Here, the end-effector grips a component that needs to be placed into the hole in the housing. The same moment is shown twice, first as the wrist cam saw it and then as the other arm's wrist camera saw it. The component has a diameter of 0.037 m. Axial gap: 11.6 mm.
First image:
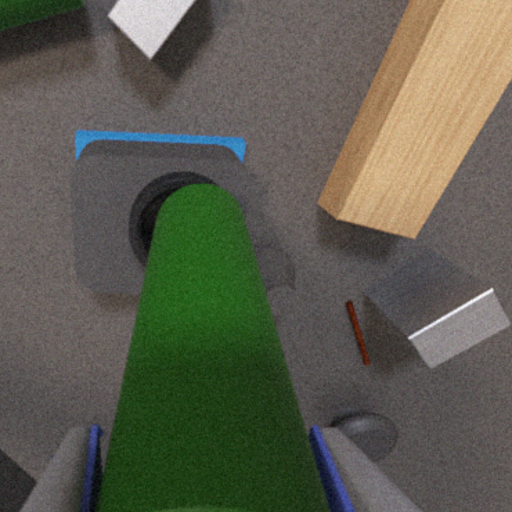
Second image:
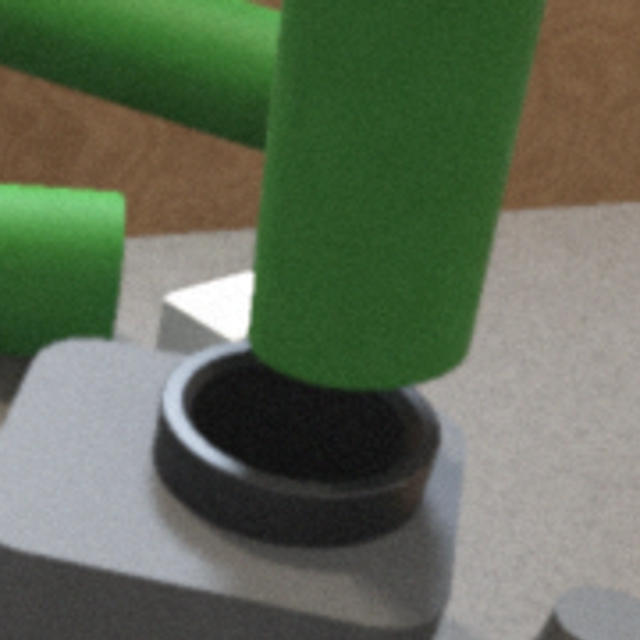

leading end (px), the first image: (199, 228)
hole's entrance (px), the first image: (182, 233)
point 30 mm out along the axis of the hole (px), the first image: (187, 264)
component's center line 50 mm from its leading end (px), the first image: (201, 286)
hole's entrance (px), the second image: (301, 411)
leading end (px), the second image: (356, 335)
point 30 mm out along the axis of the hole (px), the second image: (343, 244)
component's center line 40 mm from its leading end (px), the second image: (397, 84)
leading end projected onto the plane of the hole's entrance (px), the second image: (340, 395)
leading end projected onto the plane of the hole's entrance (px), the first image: (197, 217)
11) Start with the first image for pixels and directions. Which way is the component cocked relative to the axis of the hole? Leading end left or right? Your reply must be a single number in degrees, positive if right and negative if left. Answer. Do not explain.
+5
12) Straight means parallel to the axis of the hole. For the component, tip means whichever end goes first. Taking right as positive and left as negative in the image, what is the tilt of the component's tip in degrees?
5°
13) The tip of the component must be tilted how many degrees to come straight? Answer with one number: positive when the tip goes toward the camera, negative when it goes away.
+3°
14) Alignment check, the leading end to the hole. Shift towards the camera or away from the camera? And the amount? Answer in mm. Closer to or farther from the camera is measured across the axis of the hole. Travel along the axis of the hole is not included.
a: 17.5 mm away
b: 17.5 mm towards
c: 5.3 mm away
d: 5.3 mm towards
c
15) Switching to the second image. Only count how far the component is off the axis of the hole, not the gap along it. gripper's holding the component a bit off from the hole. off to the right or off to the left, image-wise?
to the right
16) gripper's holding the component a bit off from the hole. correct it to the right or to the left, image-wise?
to the left
